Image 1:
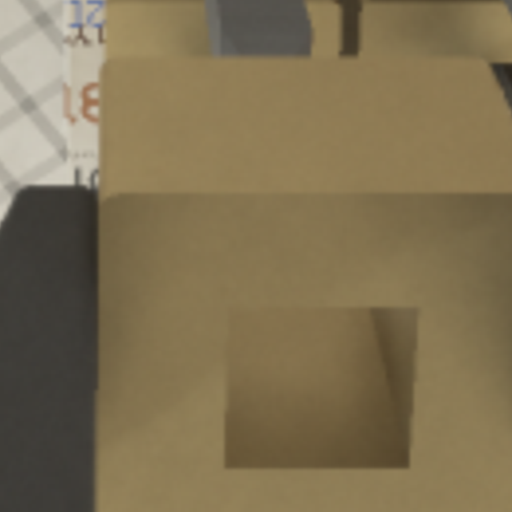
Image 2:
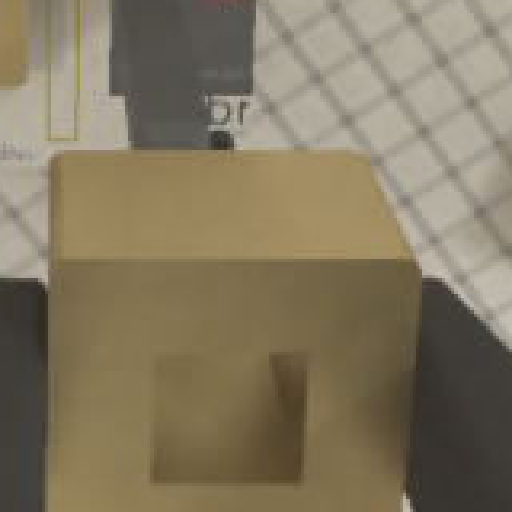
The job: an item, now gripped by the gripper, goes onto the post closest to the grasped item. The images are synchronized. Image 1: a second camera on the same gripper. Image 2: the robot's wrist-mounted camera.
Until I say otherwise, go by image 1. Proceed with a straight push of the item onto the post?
Yes. It's lined up and straight, so slide it straight on.
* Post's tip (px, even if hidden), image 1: (267, 80)
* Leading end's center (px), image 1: (289, 227)
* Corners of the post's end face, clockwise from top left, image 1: (241, 56), (295, 56), (294, 105), (240, 105)
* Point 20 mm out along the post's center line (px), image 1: (292, 207)
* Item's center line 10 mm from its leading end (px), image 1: (305, 310)
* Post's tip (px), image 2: (173, 161)
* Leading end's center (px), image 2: (204, 290)
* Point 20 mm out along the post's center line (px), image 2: (192, 261)
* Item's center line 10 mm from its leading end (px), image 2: (216, 357)
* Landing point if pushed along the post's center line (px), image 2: (180, 167)
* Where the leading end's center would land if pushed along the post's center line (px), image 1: (260, 73)
